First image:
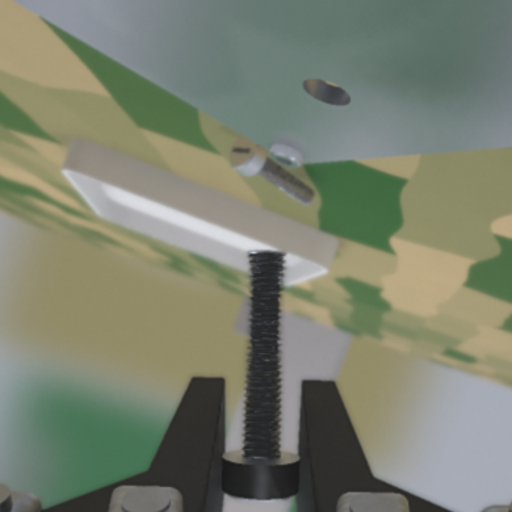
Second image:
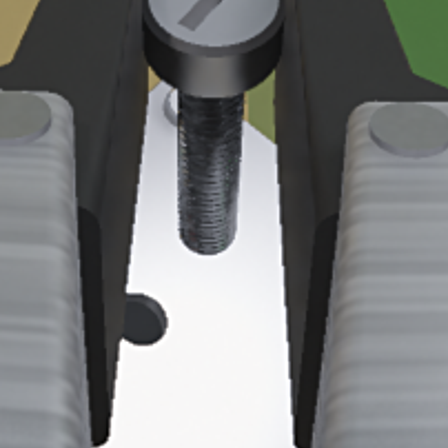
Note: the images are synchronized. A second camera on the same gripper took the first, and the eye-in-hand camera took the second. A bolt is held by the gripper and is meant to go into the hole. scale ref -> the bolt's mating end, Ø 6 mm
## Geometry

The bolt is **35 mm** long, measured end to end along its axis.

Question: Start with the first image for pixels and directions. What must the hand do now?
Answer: Tilt the bolt's tail end 18 degrees left and 2 degrees towards the camera, pivoting on its tip. Shift the bolt 0.5 mm right. Then push it straight in.
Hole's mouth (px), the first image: (326, 92)
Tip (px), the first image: (266, 251)
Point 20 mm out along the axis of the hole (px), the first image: (278, 231)
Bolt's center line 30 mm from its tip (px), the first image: (261, 460)
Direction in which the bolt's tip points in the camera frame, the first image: [0.03, -0.99, -0.12]
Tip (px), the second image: (207, 232)
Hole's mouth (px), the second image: (139, 319)
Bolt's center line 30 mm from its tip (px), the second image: (212, 38)
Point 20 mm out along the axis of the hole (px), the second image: (192, 245)
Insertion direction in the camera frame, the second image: [-0.33, 0.66, 0.68]
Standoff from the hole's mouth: 23.2 mm
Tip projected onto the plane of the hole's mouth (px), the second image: (144, 320)
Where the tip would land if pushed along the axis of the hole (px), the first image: (322, 91)
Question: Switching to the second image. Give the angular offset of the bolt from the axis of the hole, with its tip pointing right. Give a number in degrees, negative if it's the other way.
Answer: 18
